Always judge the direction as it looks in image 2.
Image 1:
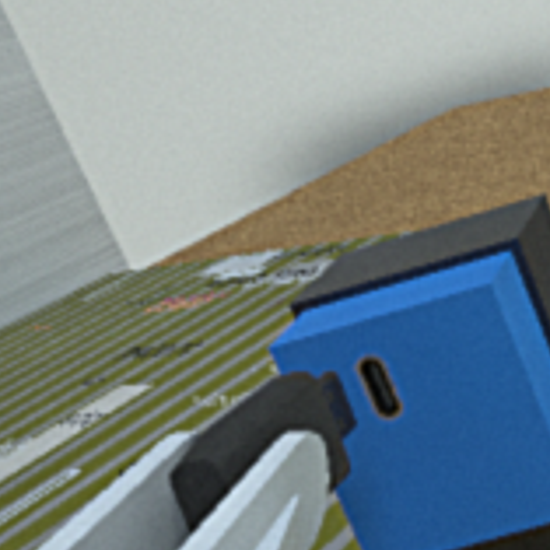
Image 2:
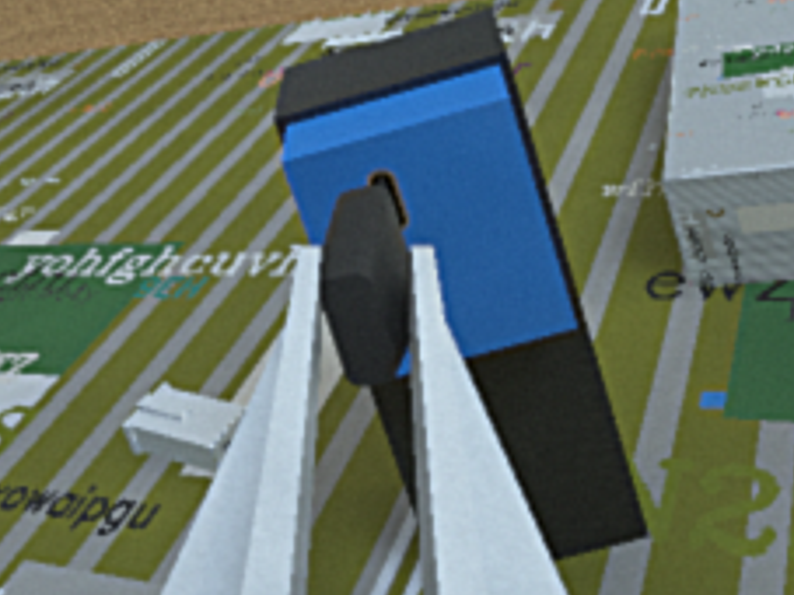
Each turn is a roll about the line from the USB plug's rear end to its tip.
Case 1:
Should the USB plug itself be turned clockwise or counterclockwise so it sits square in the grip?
clockwise
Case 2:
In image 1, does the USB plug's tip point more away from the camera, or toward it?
away
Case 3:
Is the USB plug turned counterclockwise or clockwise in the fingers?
counterclockwise
